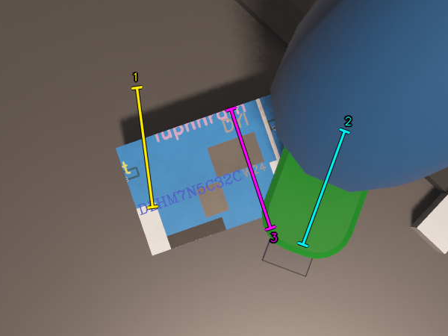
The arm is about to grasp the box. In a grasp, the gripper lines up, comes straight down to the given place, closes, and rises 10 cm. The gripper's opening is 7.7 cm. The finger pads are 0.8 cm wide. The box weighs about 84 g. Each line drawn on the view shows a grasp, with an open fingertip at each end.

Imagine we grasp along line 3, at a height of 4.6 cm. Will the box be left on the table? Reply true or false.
true
